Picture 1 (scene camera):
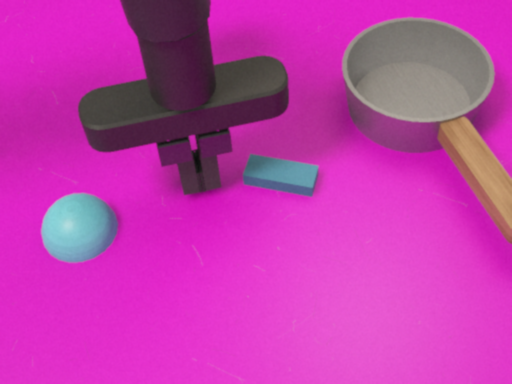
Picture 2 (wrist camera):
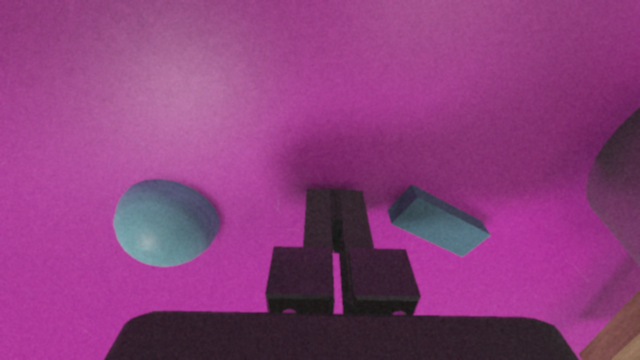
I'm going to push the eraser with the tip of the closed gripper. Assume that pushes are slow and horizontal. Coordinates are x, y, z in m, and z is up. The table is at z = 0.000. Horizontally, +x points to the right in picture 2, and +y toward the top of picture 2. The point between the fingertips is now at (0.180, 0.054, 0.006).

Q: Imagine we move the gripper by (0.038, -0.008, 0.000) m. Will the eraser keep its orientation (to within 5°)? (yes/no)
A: yes

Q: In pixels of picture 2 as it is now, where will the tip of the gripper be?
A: (400, 217)

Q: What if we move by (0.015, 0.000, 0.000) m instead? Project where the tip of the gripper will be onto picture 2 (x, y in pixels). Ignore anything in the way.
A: (360, 205)

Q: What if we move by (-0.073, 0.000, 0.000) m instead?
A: (199, 205)
